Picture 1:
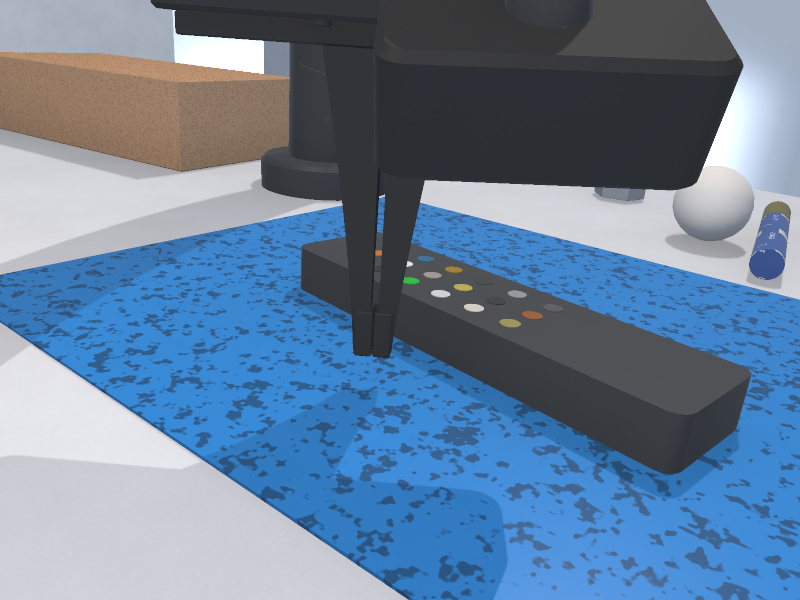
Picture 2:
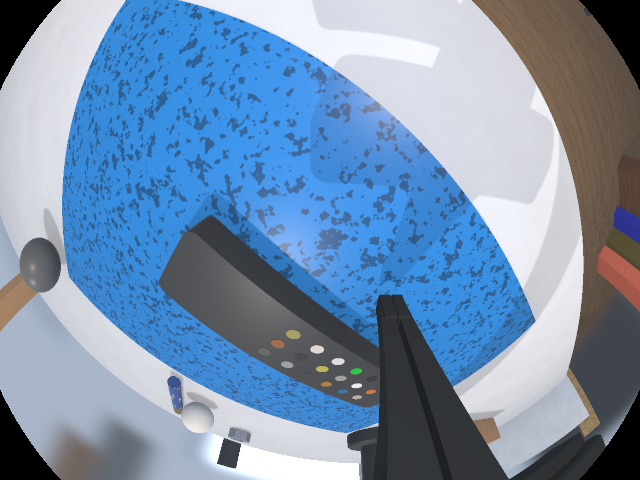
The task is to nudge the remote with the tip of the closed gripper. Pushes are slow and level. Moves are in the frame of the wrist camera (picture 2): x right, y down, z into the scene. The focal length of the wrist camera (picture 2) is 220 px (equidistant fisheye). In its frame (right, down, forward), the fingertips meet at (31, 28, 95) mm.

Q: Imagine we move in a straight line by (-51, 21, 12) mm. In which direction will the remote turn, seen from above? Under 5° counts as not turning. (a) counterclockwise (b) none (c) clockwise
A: a

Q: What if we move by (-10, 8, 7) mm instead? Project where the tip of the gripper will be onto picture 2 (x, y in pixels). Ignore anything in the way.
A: (365, 315)
